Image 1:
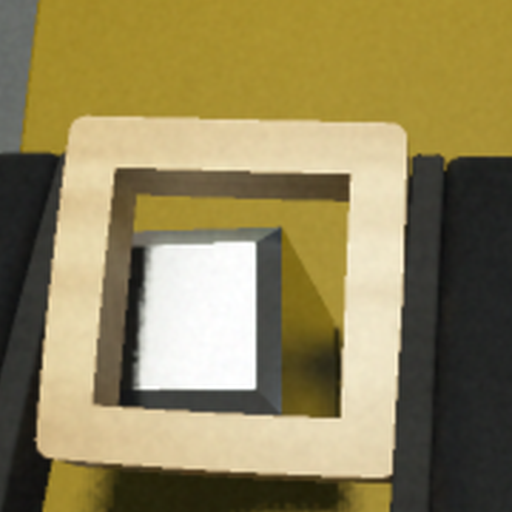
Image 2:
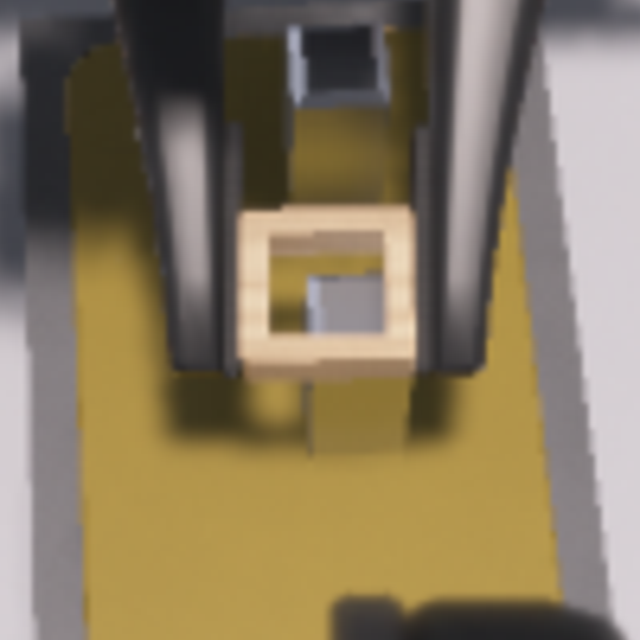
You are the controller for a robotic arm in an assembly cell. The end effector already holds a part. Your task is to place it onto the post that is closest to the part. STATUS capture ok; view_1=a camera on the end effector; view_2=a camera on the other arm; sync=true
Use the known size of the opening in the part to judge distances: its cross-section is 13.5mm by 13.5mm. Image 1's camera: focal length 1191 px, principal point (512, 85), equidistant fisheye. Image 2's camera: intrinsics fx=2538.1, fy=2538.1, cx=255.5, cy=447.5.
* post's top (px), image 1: (181, 315)
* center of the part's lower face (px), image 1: (237, 309)
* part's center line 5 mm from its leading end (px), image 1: (222, 289)
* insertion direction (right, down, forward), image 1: [-0.01, 0.41, 0.91]
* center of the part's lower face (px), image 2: (327, 305)
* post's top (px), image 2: (360, 313)
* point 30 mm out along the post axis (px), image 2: (371, 183)
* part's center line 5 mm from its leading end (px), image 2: (327, 283)
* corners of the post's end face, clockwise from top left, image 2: (319, 280), (396, 277), (402, 345), (324, 349)
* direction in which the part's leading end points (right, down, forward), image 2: [0.04, 0.43, 0.90]
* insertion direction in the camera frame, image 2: [0.00, 0.41, 0.91]
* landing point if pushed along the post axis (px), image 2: (327, 313)
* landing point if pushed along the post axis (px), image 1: (244, 317)

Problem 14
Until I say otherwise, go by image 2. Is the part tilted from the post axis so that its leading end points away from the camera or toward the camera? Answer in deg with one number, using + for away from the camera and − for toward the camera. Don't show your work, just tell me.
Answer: -1

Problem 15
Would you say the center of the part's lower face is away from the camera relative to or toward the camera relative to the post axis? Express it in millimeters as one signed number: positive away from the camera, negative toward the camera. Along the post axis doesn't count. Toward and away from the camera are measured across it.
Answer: 0

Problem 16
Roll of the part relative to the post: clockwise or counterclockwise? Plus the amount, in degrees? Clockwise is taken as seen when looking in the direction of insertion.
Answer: clockwise, 3°

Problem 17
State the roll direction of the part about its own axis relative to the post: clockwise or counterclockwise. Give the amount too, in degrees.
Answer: clockwise, 3°

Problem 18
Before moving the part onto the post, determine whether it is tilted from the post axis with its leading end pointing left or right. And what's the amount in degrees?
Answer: right, 2°

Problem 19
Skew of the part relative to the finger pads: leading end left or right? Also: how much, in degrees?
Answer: Can't tell exactly from this view: probably between 18° left and 15° right. A closer look or another angle would help.

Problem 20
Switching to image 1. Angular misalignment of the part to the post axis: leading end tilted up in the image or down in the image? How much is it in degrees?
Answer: up, 1°

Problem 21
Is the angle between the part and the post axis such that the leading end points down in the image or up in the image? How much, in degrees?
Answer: up, 1°
